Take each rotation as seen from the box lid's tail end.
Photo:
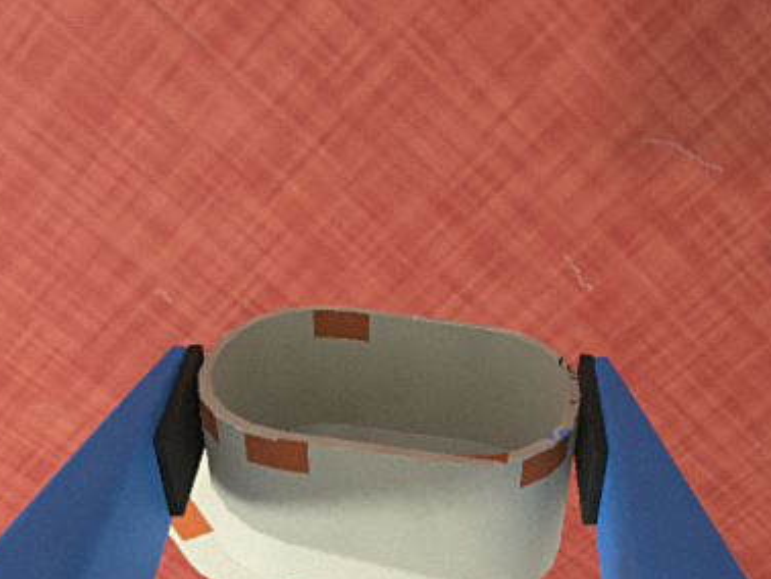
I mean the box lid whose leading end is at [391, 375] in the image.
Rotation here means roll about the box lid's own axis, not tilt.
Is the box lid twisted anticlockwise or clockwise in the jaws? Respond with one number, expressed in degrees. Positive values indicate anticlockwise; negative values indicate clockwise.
8.9
